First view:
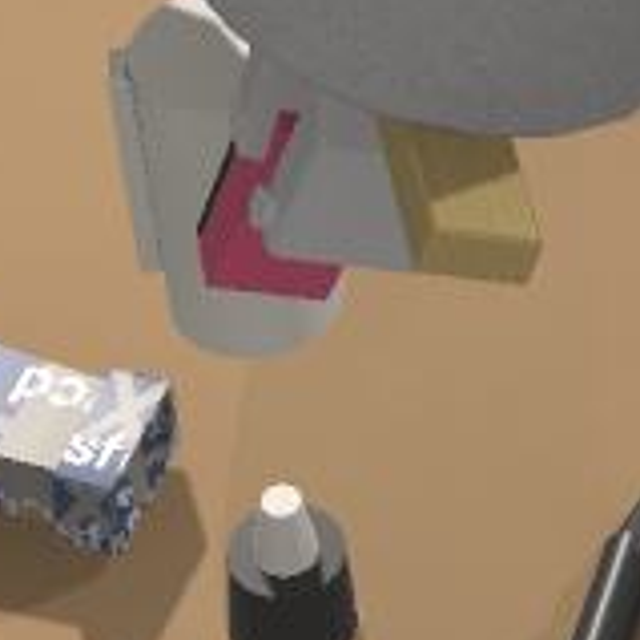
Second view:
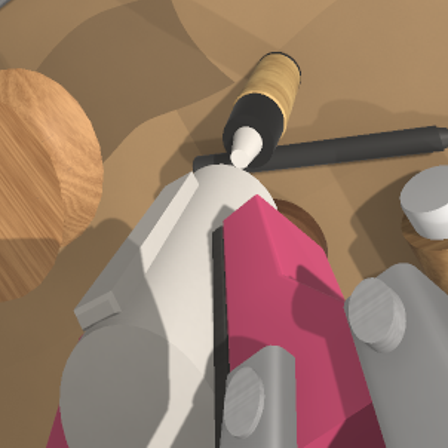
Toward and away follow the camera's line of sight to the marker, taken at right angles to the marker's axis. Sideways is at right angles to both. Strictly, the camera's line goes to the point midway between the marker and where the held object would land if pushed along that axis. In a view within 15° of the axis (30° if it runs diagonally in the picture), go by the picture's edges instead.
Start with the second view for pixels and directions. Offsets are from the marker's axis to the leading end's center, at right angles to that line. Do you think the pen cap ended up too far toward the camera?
Yes
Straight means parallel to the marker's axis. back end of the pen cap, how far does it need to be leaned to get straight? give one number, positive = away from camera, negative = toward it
+4°
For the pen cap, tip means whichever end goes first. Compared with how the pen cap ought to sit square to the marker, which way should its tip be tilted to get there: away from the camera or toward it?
Toward it
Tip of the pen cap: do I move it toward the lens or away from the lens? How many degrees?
Toward the lens, 4°
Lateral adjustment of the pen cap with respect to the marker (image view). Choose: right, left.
Left
